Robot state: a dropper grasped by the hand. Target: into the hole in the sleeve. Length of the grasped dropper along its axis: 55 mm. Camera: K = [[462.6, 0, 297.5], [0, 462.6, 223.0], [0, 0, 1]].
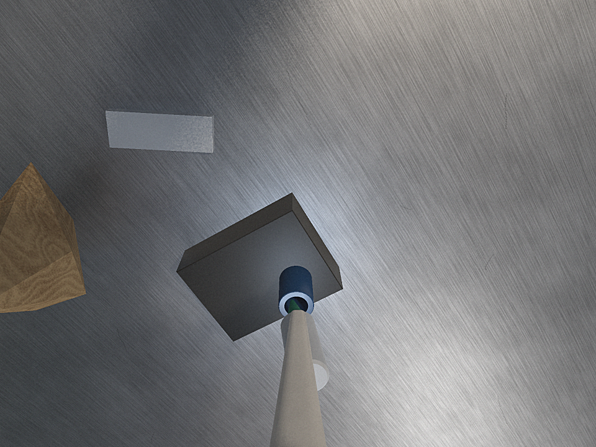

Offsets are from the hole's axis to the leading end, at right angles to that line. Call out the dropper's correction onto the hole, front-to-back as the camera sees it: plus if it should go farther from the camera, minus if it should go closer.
+4.3 mm
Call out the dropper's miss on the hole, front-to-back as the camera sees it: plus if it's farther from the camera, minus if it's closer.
-4.3 mm
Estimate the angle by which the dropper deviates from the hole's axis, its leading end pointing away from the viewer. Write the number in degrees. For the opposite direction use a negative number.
6
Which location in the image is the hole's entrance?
[296, 306]
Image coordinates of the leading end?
[292, 301]
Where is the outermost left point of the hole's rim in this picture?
[284, 306]
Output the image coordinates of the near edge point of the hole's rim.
[296, 296]
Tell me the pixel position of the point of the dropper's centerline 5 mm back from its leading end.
[293, 306]
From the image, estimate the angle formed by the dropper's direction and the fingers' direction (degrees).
9°
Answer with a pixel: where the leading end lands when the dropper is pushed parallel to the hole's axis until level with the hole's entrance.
[292, 299]
